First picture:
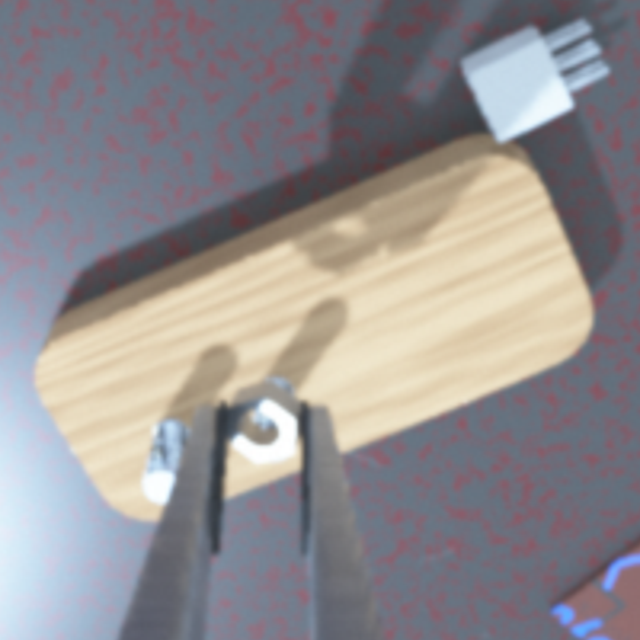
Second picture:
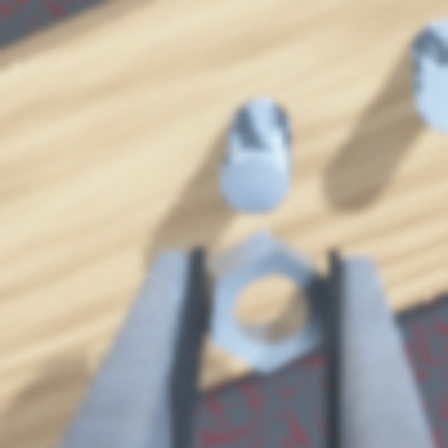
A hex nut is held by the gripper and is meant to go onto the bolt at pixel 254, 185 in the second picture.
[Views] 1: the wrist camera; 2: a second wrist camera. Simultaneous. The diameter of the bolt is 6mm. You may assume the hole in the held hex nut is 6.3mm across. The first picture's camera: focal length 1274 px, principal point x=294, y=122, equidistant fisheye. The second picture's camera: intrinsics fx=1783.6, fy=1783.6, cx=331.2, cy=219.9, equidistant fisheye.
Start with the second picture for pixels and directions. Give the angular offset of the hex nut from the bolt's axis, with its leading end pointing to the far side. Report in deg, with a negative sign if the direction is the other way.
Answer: +4

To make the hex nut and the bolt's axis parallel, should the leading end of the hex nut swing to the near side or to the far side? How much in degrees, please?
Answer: 4 deg to the near side

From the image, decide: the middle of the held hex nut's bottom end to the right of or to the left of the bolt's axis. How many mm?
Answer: 1 mm right

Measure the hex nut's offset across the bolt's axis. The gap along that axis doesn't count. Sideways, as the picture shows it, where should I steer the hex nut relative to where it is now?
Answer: Further left

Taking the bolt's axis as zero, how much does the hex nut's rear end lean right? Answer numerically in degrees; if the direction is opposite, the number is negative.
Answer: +15

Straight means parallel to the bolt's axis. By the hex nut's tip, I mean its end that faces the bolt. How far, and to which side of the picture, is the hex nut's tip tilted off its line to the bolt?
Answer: 15° to the left

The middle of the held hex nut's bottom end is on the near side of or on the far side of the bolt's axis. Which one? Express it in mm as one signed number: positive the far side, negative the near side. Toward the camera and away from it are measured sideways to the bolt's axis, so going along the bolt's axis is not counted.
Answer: +8

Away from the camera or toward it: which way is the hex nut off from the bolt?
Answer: away
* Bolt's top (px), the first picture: x=273, y=444
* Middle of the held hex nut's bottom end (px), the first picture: x=270, y=410
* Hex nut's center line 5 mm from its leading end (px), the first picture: x=260, y=429
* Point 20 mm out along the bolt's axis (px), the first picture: x=271, y=524
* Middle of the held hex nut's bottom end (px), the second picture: x=257, y=289
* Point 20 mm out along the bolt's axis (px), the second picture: x=244, y=280
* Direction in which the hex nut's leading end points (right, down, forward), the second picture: [-0.26, -0.33, 0.91]
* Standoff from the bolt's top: 4 mm
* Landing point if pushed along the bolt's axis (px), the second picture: x=258, y=271
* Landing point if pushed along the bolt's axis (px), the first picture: x=270, y=397

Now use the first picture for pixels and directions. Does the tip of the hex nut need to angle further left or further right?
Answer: Further left

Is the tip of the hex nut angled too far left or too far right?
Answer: Too far right
